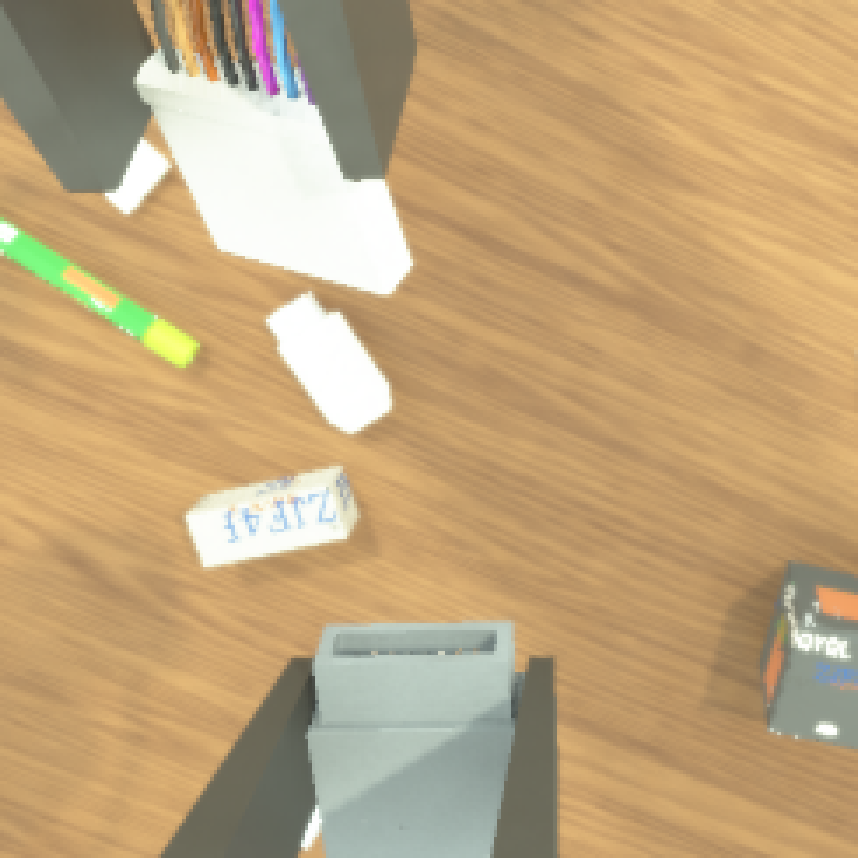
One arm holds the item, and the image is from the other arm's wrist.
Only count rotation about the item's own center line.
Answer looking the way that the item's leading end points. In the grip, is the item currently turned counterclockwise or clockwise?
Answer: clockwise
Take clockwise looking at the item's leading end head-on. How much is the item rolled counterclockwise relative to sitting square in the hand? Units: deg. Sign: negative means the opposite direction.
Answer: 22
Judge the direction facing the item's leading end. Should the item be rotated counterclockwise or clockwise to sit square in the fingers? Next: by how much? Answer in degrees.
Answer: clockwise, 22 degrees
